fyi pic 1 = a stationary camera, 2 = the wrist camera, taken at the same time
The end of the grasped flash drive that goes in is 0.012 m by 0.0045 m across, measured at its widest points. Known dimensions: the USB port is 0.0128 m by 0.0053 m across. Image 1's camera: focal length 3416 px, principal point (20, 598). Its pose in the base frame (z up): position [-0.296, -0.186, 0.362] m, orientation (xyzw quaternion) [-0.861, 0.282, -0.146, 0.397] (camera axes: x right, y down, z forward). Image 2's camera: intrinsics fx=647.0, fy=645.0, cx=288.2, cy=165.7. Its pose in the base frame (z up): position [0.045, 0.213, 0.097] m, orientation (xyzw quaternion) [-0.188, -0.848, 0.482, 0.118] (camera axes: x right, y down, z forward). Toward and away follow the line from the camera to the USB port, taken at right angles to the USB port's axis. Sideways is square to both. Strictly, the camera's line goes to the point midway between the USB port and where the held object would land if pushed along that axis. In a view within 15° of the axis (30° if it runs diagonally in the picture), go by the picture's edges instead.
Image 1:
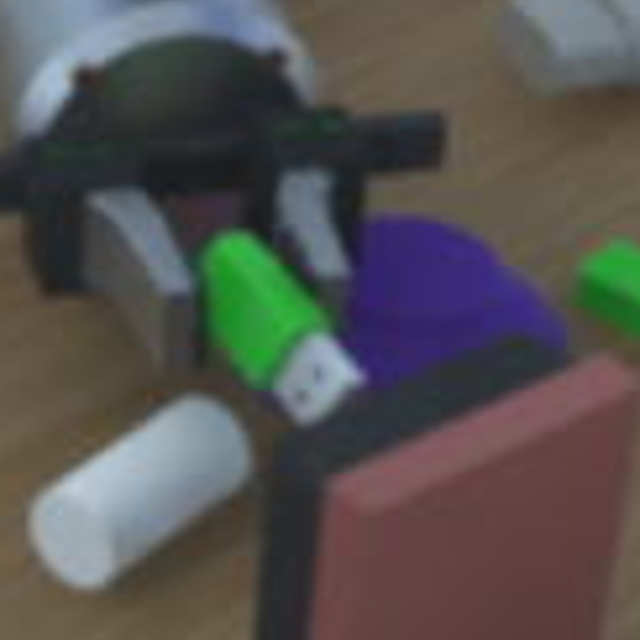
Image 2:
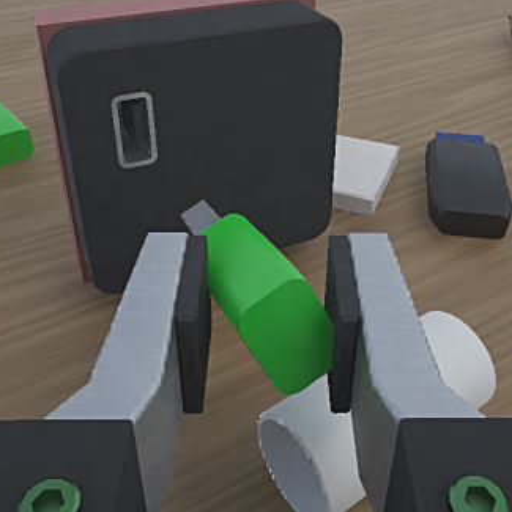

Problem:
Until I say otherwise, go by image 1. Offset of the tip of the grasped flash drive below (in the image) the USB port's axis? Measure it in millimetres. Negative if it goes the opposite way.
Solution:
10

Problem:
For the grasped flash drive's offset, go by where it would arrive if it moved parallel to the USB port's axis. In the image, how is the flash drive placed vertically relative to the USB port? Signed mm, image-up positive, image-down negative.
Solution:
-10 mm

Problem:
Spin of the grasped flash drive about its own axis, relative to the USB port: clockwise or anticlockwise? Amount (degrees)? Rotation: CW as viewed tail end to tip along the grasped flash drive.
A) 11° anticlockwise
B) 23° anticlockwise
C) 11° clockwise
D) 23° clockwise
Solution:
B

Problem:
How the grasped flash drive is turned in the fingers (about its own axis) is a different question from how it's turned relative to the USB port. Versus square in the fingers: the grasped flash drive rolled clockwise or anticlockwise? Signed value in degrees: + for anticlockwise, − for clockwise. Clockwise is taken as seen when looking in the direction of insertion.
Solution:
29

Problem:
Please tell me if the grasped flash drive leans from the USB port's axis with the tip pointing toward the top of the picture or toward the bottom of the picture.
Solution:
Down

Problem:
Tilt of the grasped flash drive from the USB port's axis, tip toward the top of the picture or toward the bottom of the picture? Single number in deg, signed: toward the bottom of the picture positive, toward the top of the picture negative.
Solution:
12

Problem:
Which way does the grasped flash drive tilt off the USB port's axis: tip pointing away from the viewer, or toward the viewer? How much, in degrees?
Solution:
9° away

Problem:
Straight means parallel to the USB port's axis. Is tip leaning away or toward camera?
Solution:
away
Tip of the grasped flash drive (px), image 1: (339, 409)
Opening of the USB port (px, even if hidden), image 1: (469, 425)
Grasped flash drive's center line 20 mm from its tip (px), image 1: (268, 325)
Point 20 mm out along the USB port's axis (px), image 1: (384, 363)
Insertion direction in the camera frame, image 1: [0.60, 0.53, -0.60]
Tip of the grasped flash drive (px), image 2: (209, 235)
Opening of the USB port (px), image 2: (135, 131)
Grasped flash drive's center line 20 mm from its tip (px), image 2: (250, 285)
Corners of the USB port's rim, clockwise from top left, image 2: (116, 101), (146, 96), (152, 158), (124, 164)
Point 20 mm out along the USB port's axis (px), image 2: (166, 184)
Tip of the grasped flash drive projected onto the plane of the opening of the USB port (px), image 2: (167, 167)
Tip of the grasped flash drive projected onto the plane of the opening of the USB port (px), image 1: (438, 482)

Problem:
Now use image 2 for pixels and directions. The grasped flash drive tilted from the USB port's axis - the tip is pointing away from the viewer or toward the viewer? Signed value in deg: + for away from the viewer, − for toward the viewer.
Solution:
14

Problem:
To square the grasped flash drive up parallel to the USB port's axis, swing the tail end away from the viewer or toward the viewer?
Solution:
Away
